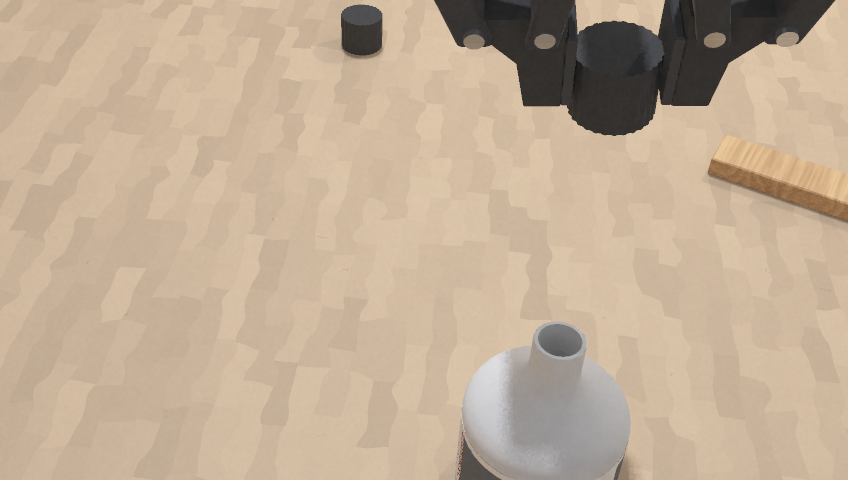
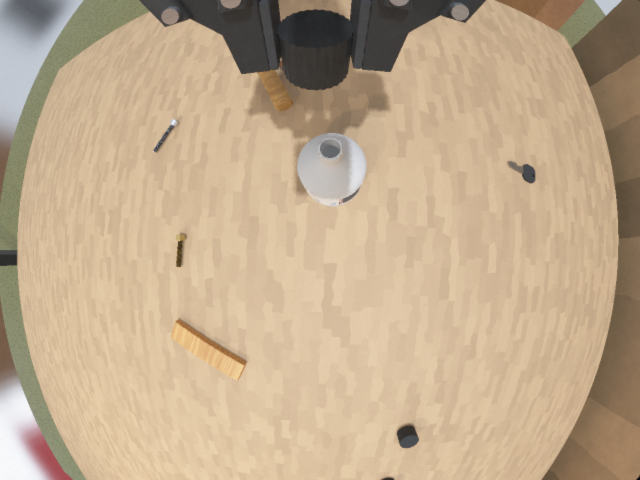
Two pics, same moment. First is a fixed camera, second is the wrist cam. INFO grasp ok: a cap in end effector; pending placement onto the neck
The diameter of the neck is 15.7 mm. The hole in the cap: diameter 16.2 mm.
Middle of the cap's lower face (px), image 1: (610, 106)
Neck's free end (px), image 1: (560, 340)
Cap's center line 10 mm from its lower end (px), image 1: (614, 73)
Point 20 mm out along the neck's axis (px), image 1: (569, 290)
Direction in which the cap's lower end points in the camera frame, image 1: [0.04, 0.68, 0.73]
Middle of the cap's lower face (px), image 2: (315, 67)
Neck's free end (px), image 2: (330, 148)
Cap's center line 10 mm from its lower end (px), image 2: (315, 45)
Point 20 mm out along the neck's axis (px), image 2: (329, 134)
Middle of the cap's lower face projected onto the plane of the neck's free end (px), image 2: (327, 152)
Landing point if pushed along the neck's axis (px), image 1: (566, 333)
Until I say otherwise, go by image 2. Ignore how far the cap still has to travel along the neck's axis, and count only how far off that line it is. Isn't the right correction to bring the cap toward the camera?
No
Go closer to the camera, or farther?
Farther.
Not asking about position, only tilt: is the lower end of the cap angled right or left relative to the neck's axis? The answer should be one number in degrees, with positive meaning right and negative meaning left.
-5
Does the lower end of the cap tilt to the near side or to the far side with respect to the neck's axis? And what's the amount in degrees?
5 deg to the near side
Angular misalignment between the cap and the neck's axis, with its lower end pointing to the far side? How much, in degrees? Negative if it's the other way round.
-5
